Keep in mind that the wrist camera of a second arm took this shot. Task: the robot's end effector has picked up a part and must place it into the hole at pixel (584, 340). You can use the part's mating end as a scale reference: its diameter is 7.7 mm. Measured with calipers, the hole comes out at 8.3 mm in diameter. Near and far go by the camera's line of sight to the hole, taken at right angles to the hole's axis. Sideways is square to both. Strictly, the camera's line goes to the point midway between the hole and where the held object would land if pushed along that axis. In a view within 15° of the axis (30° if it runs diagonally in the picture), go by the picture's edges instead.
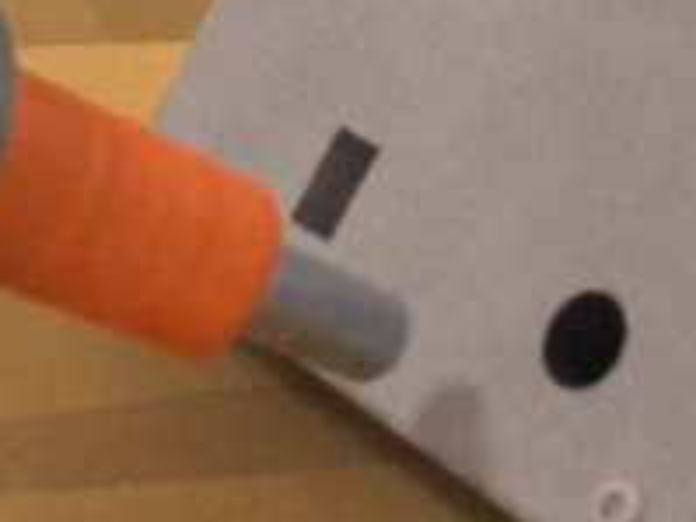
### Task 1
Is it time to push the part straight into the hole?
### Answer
Not yet. Move the part 7 mm up in the image and 11 mm toward the camera. Then guide it straight in.

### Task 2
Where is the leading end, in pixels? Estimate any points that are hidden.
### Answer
(373, 337)

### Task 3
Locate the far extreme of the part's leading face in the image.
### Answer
(342, 322)

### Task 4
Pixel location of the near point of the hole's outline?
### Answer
(620, 357)

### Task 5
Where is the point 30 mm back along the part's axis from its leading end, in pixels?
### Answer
(89, 214)

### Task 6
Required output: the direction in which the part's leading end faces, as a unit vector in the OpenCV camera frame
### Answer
[0.59, 0.22, 0.77]

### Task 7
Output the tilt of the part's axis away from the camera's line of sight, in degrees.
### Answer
45°

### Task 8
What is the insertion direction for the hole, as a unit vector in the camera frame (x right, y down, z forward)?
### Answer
[0.60, 0.24, 0.76]

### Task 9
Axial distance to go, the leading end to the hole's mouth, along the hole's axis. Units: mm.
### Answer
11 mm

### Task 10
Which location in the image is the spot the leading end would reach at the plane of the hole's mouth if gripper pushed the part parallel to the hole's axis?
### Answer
(459, 376)

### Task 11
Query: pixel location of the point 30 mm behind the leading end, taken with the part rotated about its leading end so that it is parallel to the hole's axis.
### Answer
(88, 207)

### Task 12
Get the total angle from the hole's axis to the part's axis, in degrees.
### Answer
1°
